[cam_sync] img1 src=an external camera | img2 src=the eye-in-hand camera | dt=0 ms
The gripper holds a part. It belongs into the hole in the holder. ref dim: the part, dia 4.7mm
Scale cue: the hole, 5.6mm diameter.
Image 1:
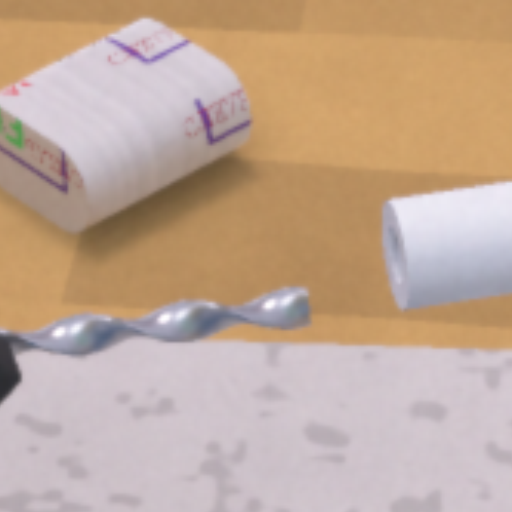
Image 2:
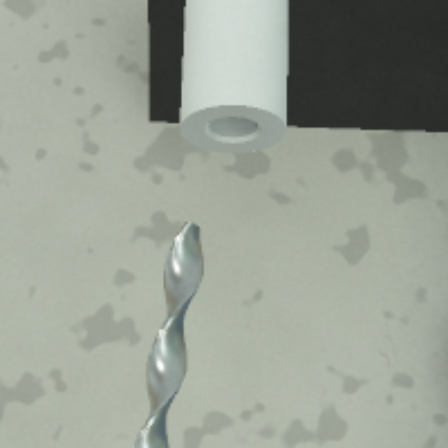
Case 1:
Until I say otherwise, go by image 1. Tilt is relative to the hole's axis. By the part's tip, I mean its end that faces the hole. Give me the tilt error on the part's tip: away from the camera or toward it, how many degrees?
Toward the camera, 8°
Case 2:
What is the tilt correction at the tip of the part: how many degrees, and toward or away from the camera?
8° away from the camera
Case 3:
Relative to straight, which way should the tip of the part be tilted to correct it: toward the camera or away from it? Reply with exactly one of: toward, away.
away
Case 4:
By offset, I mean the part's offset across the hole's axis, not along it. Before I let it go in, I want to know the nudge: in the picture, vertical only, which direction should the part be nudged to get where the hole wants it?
Up
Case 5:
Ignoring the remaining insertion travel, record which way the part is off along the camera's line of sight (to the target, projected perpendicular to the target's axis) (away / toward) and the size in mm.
Away, 8.5 mm
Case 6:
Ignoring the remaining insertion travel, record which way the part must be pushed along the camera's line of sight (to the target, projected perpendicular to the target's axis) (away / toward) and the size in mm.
Toward, 8.5 mm
